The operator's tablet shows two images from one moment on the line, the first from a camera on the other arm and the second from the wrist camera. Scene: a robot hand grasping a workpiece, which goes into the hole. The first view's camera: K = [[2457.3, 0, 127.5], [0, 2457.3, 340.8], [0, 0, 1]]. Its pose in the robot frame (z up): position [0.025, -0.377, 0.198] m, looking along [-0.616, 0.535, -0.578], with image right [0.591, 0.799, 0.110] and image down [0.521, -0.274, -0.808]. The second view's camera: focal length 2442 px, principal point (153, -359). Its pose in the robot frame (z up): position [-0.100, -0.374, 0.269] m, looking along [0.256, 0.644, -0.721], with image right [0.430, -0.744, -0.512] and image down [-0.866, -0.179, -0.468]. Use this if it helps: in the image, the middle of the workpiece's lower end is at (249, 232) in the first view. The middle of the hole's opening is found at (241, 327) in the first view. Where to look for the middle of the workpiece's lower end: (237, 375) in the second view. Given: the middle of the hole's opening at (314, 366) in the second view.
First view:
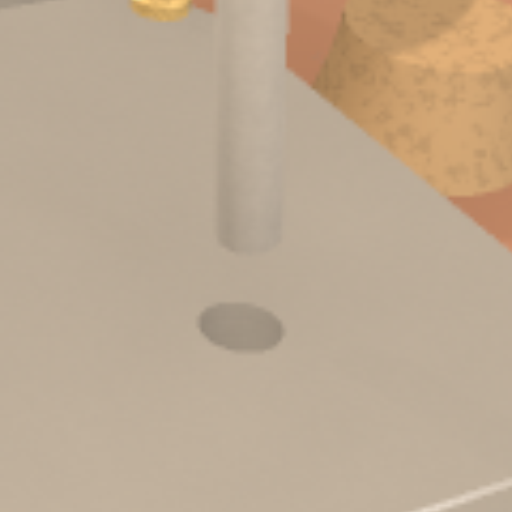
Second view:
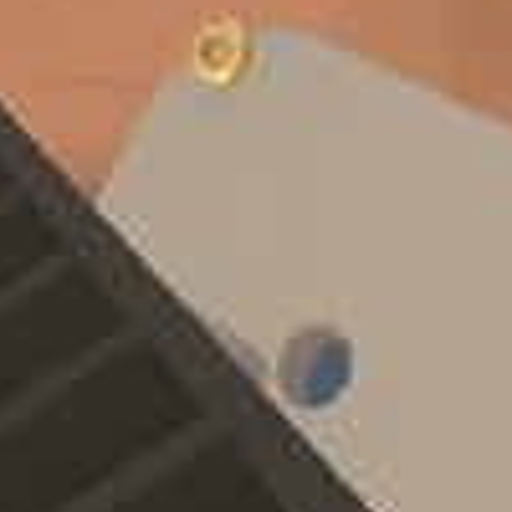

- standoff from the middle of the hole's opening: 6.4 mm
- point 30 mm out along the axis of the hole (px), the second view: (131, 266)

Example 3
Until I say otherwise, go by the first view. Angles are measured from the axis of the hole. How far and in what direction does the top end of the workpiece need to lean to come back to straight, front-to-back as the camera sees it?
8.8° away from the camera

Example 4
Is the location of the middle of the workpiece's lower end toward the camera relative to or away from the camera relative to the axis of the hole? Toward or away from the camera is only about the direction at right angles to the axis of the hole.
away

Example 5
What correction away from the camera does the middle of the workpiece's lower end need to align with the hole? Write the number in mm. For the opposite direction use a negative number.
-4.3
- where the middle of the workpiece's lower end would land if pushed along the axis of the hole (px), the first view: (238, 296)
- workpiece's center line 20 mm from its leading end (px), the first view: (251, 34)
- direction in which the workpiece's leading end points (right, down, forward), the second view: [0.35, 0.45, 0.82]

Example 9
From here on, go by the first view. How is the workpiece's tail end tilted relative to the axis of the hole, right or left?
left
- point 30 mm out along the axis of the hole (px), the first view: (295, 2)
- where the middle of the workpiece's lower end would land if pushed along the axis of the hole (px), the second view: (273, 393)

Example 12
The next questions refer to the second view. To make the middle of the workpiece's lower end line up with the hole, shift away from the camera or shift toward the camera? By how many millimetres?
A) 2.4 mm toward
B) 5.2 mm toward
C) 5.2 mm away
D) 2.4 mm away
A

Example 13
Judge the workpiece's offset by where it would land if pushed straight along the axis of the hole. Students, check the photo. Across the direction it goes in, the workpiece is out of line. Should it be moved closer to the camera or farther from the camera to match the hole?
Closer
